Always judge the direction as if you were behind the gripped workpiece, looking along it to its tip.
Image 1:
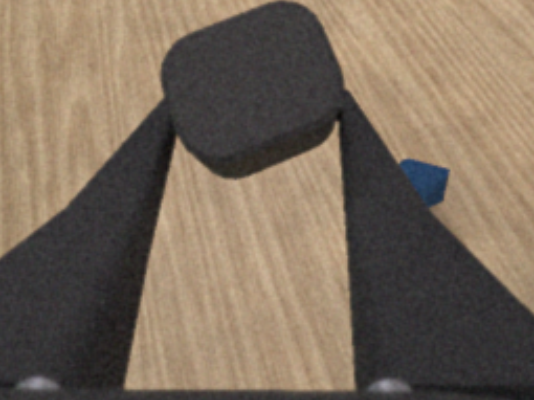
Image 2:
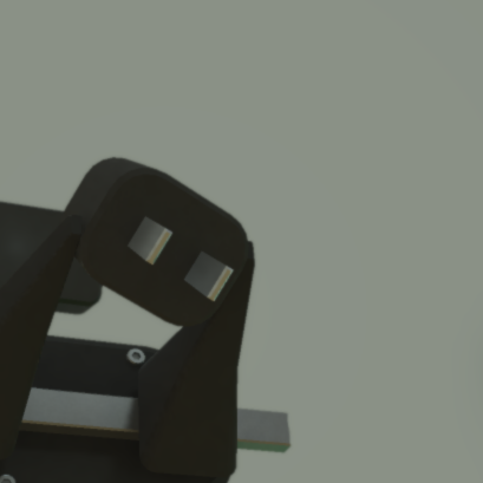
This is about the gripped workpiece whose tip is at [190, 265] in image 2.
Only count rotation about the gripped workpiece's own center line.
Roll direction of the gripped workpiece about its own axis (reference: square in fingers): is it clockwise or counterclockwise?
Counterclockwise
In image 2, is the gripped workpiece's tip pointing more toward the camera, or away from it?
Toward
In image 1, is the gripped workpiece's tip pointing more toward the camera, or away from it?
Away
